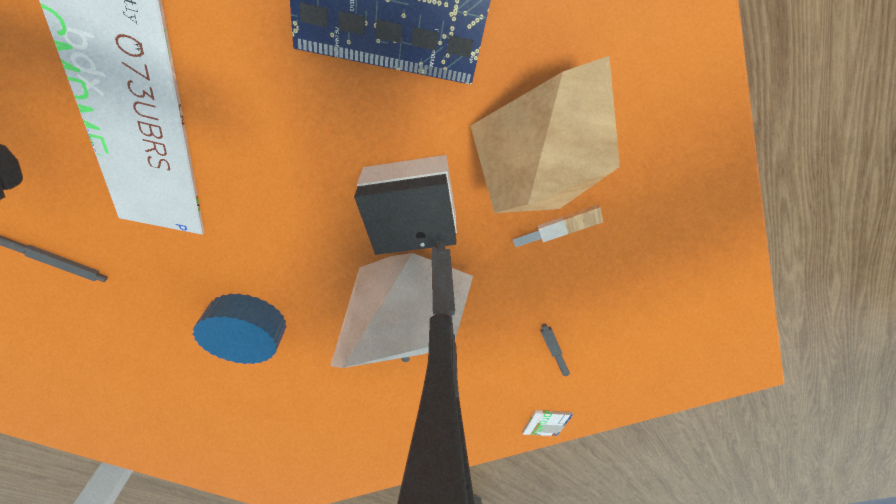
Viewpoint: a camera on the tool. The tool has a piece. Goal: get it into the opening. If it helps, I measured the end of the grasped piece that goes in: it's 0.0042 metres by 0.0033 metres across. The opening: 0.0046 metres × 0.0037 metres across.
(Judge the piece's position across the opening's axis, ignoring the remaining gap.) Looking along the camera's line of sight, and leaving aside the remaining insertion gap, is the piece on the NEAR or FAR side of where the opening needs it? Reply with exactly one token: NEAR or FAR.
NEAR

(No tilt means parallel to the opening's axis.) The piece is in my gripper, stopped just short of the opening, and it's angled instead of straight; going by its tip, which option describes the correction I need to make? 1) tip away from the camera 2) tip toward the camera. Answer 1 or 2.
1

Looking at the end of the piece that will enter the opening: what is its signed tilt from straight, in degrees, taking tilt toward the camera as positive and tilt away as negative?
2°

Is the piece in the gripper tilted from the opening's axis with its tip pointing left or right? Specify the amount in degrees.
left, 2°

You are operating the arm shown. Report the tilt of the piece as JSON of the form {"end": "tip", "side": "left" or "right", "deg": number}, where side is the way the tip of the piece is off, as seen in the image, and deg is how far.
{"end": "tip", "side": "left", "deg": 2}

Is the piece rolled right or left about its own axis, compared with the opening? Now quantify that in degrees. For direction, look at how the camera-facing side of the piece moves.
Unclear from this view: somewhere between 2° left and 31° right. A closer look or another angle would help.
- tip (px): [440, 244]
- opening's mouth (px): [420, 235]
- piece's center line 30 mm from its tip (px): [443, 294]
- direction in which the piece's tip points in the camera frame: [-0.04, -0.66, 0.75]

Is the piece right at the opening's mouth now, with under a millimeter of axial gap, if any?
no
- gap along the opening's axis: 7.2 mm
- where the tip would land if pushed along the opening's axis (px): [440, 234]
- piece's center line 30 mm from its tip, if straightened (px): [440, 292]
